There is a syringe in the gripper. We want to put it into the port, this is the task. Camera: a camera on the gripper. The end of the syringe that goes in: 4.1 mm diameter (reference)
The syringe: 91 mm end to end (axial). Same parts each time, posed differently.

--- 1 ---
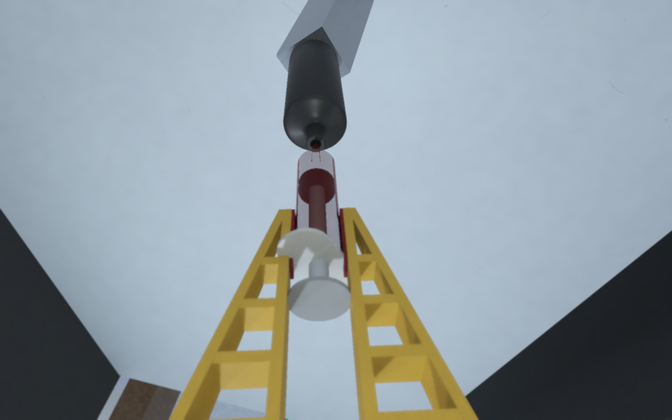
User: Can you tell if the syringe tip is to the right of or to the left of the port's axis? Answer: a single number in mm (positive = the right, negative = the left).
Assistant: 0.0
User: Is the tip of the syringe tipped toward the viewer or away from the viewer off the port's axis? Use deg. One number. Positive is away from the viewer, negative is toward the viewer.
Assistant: 0
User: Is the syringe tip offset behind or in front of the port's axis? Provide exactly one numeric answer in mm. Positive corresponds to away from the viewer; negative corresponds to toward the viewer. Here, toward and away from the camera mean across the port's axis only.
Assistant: 0.0
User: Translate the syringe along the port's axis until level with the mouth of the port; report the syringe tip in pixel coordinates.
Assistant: (315,144)
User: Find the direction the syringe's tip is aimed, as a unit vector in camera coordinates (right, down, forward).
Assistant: [-0.05, -0.64, 0.77]

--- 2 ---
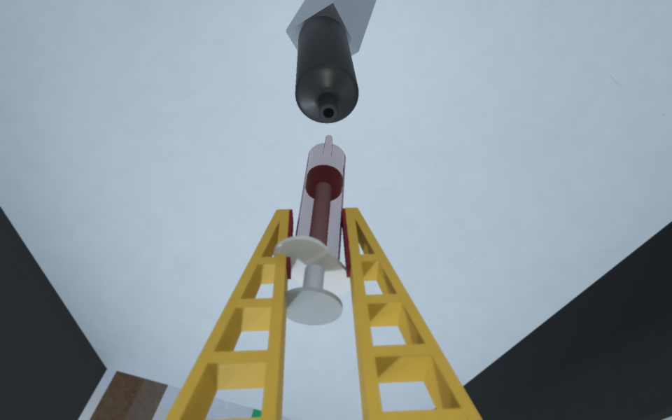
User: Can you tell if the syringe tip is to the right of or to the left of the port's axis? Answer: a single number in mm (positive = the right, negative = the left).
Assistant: -0.6
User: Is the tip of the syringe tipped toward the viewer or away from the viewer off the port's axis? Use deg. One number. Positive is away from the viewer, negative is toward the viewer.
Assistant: -5
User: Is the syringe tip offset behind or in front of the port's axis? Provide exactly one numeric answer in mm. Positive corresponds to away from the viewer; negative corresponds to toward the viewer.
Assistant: 6.6
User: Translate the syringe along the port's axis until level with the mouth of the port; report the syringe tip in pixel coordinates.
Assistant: (328,125)
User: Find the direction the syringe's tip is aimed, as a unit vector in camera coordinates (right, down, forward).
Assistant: [0.05, -0.71, 0.70]

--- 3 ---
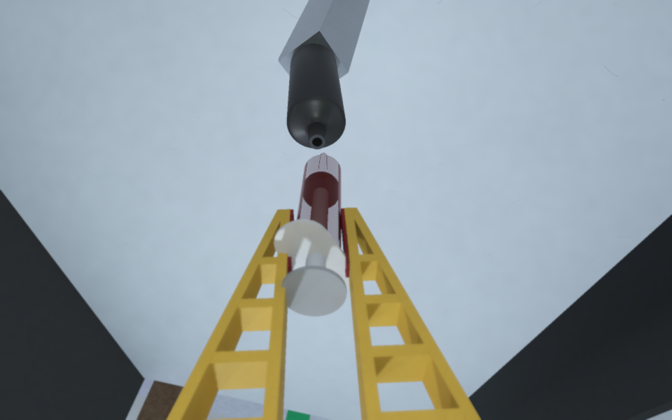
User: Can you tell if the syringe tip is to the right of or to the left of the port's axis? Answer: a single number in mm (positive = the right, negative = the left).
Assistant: 2.8
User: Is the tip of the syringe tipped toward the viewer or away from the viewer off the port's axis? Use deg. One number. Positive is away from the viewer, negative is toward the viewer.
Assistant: 5
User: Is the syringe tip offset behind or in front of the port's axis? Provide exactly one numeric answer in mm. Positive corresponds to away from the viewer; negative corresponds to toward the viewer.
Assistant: -2.8
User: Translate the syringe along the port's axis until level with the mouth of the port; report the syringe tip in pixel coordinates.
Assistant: (322,137)
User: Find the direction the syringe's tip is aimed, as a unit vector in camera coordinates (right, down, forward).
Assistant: [0.01, -0.56, 0.83]

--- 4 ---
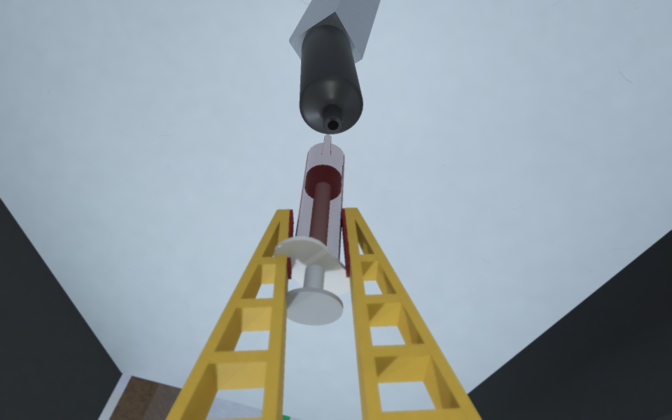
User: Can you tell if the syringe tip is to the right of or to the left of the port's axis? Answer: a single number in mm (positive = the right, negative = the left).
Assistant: -2.9
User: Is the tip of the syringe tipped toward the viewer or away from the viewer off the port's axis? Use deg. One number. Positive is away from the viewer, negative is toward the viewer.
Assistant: -6
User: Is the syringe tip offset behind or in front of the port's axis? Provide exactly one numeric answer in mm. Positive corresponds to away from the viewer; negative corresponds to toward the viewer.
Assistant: 2.1
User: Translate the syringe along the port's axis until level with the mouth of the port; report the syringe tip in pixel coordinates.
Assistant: (327,129)
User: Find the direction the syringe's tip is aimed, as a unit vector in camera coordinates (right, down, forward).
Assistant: [0.04, -0.71, 0.70]

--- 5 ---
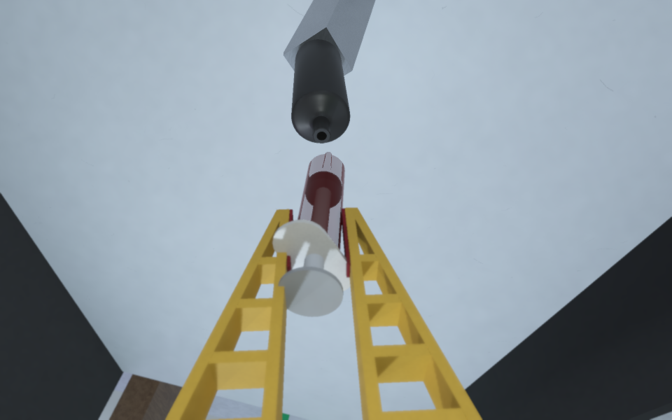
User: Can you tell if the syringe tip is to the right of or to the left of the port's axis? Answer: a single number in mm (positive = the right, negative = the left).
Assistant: 2.9
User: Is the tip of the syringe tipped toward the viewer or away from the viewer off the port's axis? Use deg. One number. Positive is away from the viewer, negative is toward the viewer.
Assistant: 5
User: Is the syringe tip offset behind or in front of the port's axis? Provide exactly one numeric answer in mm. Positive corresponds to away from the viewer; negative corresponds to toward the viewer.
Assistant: -1.2
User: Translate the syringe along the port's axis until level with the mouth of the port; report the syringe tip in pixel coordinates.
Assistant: (327,133)
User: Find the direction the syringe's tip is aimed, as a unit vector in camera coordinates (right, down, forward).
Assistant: [0.05, -0.57, 0.82]

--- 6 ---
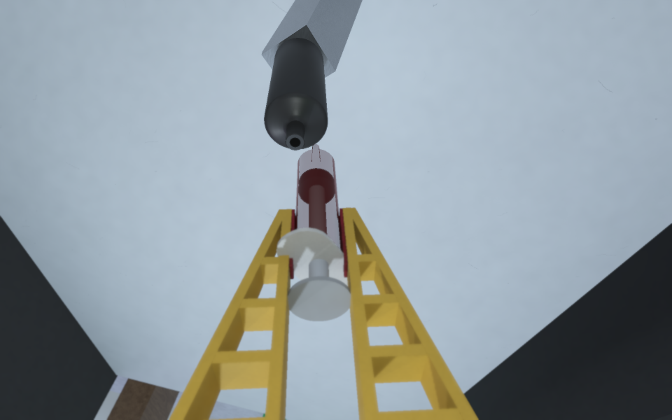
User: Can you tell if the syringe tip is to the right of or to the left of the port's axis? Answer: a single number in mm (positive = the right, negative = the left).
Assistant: 9.9
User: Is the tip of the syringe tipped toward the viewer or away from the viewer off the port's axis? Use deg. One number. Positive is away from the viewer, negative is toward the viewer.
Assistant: 0
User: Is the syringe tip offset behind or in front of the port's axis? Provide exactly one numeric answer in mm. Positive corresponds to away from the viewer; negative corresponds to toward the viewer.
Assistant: 0.2
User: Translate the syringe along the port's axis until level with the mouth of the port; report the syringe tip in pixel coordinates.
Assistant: (315,143)
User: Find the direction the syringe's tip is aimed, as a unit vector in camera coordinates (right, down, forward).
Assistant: [-0.05, -0.64, 0.77]

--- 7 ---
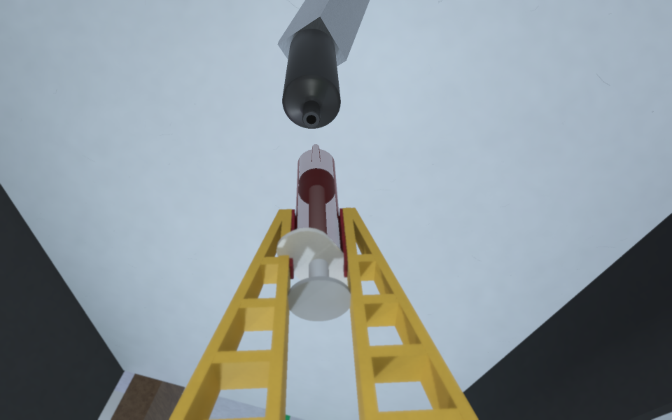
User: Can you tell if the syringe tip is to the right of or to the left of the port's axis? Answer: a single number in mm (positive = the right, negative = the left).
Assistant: 2.3
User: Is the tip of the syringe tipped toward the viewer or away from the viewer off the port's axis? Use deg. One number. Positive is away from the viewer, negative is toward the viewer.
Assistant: 0
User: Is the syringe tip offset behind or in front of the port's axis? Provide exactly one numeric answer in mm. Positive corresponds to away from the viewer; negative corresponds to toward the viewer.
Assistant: 0.5
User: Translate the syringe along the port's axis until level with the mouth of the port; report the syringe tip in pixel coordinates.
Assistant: (315,120)
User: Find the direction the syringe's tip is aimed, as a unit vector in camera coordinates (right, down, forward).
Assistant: [-0.05, -0.64, 0.77]

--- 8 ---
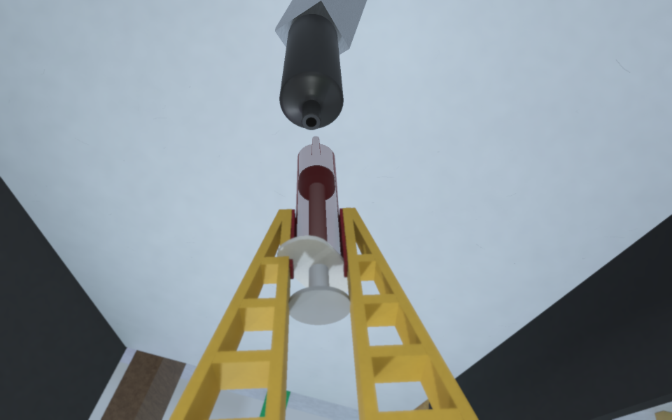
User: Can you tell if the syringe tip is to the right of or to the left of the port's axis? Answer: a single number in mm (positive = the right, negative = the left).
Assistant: 2.2
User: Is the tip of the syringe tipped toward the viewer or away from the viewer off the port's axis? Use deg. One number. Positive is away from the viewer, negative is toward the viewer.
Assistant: -2
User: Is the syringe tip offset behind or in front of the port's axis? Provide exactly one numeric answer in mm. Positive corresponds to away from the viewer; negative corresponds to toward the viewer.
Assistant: 3.6
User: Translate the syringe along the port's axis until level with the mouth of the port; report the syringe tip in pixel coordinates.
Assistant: (315,128)
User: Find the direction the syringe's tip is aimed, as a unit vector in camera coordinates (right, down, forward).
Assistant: [-0.05, -0.70, 0.71]
